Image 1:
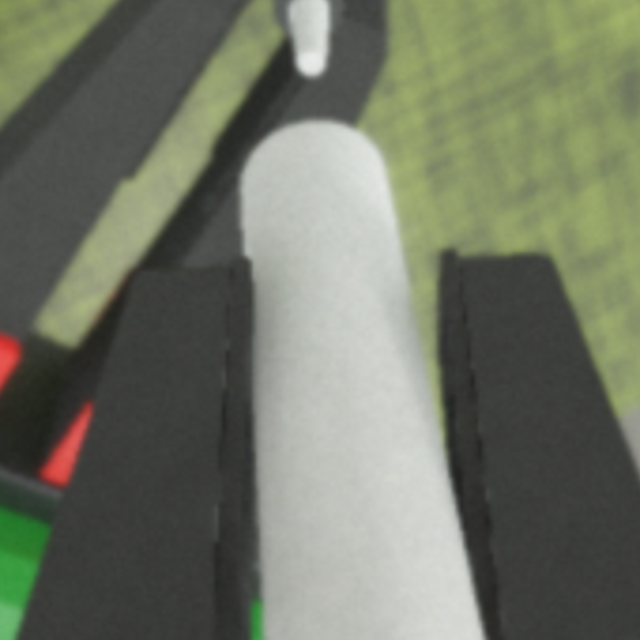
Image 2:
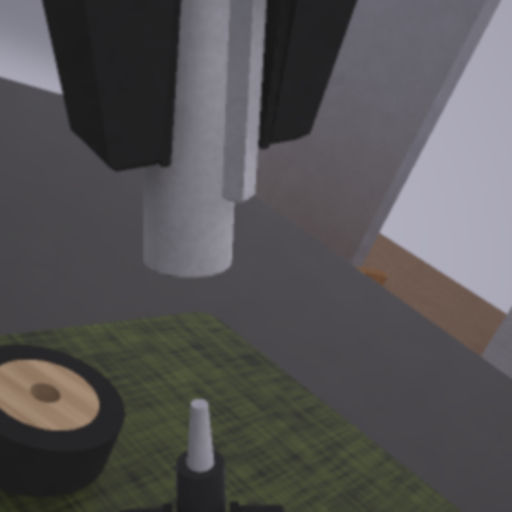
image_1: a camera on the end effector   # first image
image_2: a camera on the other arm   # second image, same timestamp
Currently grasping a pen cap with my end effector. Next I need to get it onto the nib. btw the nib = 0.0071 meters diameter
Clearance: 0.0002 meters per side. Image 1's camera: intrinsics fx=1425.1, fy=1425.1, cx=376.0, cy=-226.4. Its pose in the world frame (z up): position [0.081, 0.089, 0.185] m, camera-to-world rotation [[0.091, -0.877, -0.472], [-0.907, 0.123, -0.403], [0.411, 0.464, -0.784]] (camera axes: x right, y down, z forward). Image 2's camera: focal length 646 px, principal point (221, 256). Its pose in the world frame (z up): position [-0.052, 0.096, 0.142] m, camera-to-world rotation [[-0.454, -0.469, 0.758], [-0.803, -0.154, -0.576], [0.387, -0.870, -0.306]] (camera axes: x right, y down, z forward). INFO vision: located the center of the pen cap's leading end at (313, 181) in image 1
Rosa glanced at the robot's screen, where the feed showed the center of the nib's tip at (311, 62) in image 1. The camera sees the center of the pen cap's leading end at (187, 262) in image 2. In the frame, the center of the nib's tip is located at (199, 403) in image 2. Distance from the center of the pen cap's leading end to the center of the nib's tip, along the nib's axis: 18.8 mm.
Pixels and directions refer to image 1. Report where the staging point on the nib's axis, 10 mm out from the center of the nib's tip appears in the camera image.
(315, 129)
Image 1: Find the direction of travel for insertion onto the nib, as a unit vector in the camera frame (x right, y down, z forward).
[-0.07, -0.33, 0.94]
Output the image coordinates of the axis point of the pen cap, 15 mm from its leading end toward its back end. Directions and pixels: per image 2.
(190, 134)
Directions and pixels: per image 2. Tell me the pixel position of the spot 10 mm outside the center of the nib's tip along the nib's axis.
(198, 333)
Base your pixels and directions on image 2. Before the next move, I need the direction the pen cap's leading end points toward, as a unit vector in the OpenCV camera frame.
[-0.04, 0.94, 0.34]
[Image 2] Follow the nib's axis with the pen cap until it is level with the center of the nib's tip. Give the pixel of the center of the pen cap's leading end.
(190, 399)
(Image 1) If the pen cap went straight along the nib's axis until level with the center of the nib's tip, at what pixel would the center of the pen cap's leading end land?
(306, 48)
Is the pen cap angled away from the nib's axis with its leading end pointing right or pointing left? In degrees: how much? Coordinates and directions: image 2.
2° left
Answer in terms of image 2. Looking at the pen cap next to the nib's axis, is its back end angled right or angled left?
Right
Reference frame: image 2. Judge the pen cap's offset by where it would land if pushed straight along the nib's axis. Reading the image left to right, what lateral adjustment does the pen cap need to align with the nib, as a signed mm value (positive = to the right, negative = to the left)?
+1.1 mm
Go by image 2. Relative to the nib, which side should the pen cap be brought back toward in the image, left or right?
Right
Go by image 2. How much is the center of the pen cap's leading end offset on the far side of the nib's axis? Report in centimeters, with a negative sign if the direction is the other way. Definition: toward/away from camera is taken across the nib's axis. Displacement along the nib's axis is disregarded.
0.10
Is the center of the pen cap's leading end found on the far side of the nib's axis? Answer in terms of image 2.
Yes
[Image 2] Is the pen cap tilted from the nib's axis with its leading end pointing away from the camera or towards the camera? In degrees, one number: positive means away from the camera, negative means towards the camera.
-1
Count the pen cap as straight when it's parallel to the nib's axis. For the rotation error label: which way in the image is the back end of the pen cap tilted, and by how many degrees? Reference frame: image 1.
Right, 3°
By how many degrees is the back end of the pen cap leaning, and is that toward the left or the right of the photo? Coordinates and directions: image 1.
3°, toward the right.
